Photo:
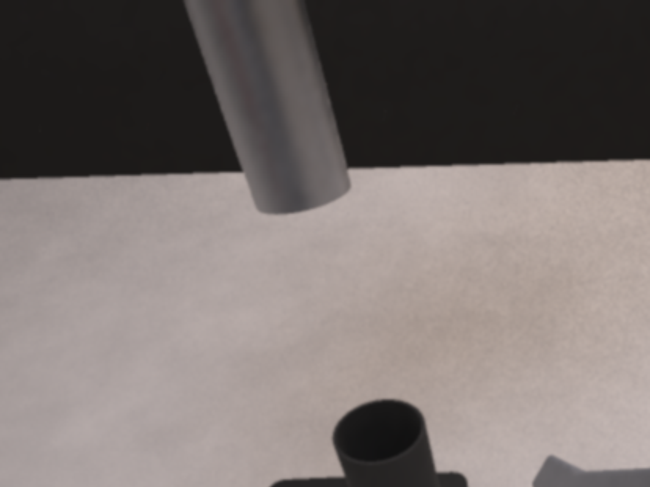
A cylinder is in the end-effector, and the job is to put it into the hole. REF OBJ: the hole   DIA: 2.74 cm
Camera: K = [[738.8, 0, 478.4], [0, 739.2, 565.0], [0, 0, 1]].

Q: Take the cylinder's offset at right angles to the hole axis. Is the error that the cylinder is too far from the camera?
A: Yes
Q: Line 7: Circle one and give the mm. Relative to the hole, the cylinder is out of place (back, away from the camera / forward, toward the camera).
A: Back, away from the camera, 17.8 mm
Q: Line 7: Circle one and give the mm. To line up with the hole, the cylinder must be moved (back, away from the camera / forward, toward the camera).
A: Forward, toward the camera, 17.8 mm
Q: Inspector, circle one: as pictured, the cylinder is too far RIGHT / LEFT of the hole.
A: Left
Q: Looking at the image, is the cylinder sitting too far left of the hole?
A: Yes
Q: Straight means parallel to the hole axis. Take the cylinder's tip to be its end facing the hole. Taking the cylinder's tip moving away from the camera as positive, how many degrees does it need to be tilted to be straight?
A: 9°
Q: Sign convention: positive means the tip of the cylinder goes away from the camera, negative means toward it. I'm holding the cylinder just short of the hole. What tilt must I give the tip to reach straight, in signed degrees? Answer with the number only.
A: 9
